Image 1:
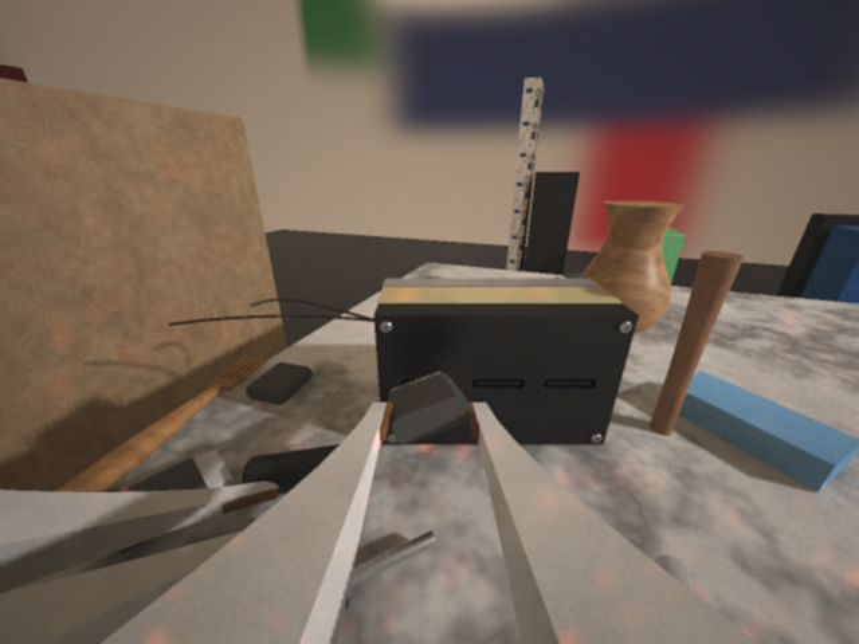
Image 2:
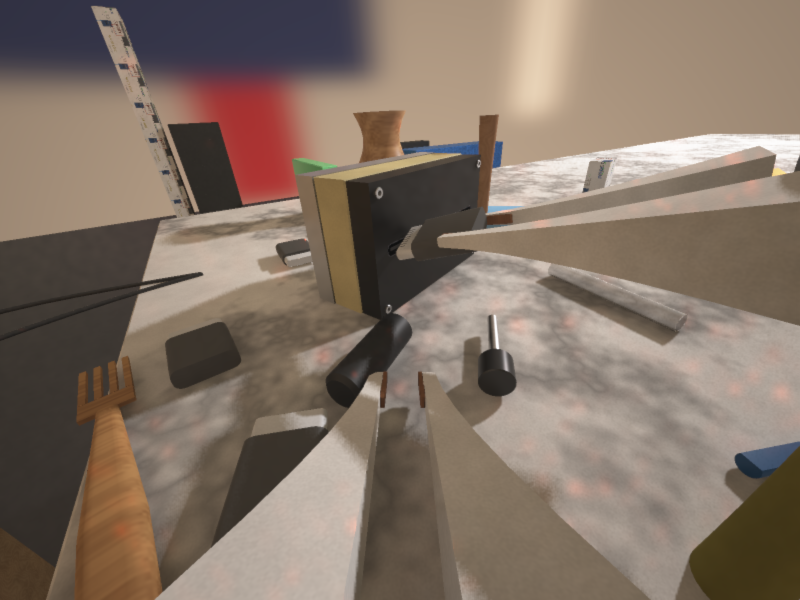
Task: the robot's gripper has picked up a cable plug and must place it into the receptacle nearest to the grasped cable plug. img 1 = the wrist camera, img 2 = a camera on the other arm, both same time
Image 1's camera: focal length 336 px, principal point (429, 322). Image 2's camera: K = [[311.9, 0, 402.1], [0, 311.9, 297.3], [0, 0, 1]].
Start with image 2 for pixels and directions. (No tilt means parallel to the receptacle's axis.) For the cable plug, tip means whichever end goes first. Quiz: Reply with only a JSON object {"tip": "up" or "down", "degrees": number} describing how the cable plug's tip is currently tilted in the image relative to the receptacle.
{"tip": "down", "degrees": 20}

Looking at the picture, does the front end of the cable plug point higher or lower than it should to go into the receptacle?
lower

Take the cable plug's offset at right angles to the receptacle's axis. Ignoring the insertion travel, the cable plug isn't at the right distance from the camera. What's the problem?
It's too close to the camera.

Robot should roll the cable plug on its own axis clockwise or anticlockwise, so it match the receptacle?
clockwise

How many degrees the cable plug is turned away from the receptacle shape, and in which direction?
17° counterclockwise

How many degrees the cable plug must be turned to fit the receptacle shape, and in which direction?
17° clockwise

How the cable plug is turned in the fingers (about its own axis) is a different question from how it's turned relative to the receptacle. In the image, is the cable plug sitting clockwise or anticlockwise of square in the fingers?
anticlockwise

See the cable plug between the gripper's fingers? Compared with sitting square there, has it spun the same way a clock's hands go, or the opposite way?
It has spun the opposite way to a clock's hands, by 18°.

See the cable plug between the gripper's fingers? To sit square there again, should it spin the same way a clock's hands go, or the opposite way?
It should spin the same way as a clock's hands, by 18°.
